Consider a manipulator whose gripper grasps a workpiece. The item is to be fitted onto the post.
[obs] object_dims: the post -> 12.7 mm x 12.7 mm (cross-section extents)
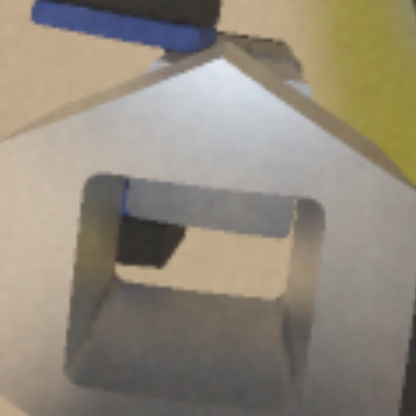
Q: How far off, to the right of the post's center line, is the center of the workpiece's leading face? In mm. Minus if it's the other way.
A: -0.8

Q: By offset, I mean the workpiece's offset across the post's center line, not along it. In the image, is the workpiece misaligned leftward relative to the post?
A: Yes

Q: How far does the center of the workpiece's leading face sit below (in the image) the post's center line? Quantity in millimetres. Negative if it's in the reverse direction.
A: 4.9

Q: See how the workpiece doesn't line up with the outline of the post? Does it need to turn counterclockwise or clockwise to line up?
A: clockwise
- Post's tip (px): (218, 151)
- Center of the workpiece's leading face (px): (208, 213)
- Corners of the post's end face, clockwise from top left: (148, 59), (313, 83), (289, 240), (124, 215)
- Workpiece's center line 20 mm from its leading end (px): (195, 283)

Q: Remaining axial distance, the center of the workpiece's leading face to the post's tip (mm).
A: Hard to tell when looking along the axis: about 0 to 3 mm. A look from the side would help.
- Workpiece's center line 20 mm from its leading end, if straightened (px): (195, 283)
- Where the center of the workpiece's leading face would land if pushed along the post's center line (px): (208, 212)
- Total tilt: 0 degrees
